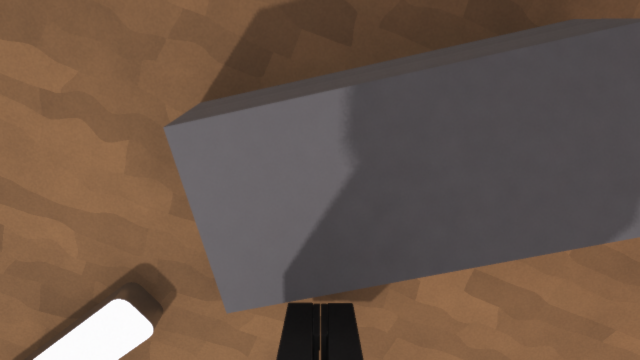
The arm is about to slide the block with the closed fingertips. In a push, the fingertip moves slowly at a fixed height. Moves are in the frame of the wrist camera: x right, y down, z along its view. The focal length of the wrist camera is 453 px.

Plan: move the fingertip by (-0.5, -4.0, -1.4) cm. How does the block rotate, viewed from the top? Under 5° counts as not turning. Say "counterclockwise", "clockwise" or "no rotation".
clockwise
